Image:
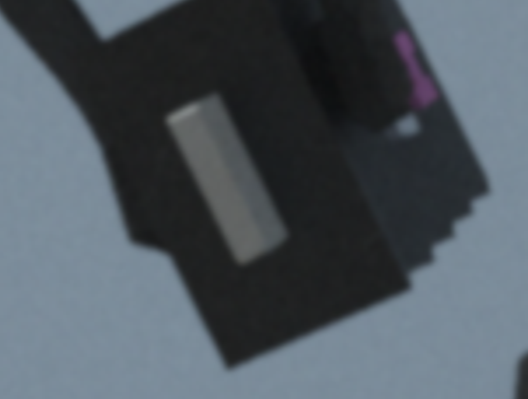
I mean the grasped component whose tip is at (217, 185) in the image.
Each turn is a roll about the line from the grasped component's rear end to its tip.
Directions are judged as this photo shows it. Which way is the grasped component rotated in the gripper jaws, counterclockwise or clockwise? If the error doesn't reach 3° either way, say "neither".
Clockwise
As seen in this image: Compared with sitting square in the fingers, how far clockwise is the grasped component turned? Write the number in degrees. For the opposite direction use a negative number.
4.2
